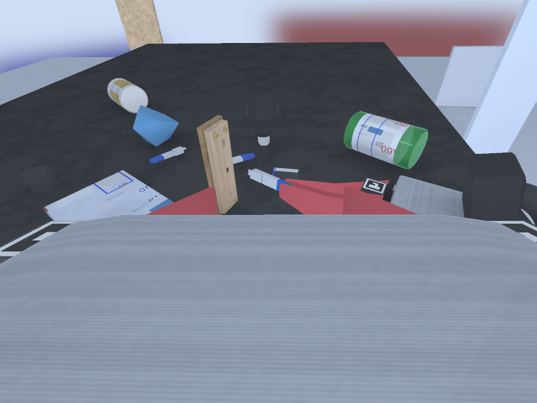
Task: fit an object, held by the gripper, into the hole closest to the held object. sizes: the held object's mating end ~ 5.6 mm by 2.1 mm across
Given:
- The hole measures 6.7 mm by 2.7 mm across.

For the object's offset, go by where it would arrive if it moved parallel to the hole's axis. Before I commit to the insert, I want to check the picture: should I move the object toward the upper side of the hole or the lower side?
Move it toward the lower side in the picture.
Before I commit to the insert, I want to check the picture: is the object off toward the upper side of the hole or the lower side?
It's off toward the upper side in the picture.
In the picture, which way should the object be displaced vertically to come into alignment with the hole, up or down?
Down
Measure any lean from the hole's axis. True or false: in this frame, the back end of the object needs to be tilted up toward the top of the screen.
True
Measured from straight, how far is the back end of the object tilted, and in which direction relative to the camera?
9.4°, toward the camera
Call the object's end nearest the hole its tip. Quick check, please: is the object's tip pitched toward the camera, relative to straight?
No
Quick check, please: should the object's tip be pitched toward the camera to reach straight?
Yes
